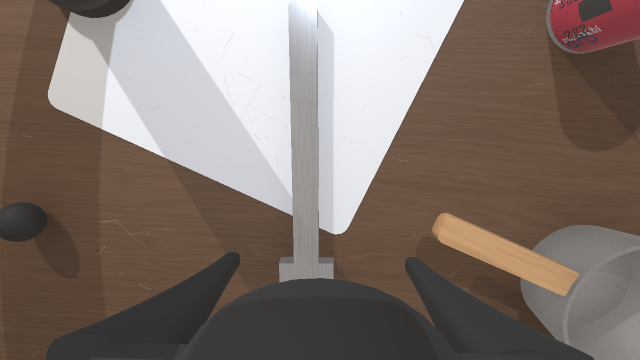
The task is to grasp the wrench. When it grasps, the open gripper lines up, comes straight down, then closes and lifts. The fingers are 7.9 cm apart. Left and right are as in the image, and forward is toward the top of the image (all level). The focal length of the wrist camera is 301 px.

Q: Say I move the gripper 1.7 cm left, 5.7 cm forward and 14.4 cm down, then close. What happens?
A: It swings in the fingers, since they grip too far from its center of mass.

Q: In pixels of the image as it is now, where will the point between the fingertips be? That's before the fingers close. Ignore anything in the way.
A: (305, 132)

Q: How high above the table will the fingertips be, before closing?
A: 0.7 cm

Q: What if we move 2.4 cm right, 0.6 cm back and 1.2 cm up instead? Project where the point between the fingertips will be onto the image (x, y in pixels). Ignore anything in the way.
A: (376, 287)

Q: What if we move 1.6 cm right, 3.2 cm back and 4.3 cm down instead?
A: (348, 279)

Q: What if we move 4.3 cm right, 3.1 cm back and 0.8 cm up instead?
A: (413, 331)

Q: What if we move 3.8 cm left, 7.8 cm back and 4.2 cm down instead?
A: (265, 342)

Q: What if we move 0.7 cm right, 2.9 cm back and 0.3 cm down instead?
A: (337, 311)

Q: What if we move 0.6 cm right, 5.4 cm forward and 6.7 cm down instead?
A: (332, 140)

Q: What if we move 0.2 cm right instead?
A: (326, 261)
